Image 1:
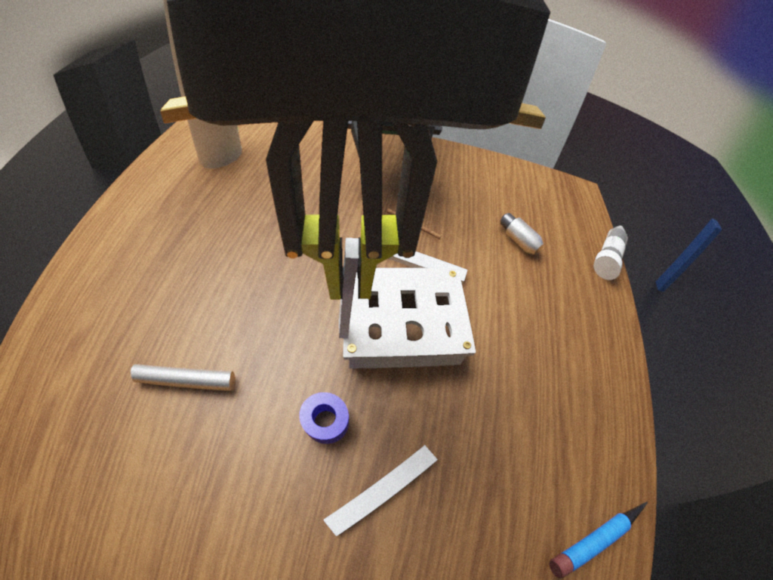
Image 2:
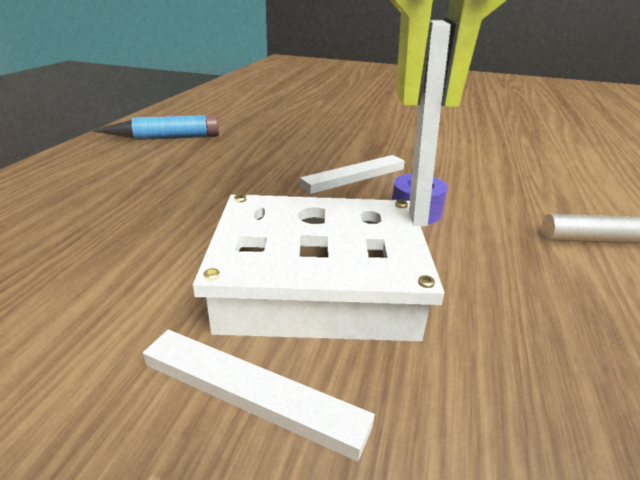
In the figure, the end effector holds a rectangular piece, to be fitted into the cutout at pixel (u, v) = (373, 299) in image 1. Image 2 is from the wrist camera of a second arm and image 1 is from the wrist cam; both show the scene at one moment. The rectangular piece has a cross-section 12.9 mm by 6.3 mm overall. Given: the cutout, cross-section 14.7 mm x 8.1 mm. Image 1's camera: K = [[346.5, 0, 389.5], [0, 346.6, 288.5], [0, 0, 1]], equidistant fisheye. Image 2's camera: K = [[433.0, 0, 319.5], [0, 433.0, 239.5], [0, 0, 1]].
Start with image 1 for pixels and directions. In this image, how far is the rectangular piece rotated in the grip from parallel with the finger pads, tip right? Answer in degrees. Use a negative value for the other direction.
-4

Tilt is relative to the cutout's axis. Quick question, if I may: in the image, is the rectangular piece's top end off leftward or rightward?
It is off 4° rightward.

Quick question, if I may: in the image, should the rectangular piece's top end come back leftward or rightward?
It should come back 4° leftward.

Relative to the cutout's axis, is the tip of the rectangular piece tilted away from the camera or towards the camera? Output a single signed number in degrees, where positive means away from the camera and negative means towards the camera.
-1

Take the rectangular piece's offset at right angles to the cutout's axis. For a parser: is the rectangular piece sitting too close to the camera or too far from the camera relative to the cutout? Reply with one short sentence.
It is too close to the camera.

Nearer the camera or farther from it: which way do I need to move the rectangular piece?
Farther from it.

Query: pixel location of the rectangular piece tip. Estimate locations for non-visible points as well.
x=343, y=330

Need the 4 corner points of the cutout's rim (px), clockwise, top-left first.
x=367, y=290, x=378, y=290, x=379, y=307, x=368, y=307

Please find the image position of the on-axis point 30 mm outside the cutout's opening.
x=376, y=274

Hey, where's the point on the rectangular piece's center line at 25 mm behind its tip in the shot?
x=345, y=310

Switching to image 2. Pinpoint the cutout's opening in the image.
x=376, y=248

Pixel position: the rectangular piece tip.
x=417, y=219

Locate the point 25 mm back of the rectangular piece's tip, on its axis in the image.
x=422, y=169

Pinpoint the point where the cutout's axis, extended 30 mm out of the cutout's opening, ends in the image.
x=384, y=181

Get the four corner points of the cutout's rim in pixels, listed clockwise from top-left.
x=365, y=238, x=384, y=239, x=388, y=258, x=368, y=257

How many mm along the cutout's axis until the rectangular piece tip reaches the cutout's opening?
0.5 mm

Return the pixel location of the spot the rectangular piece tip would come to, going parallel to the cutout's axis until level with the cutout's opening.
x=417, y=220

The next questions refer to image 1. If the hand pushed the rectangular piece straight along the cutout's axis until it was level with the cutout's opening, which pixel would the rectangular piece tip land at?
x=343, y=330
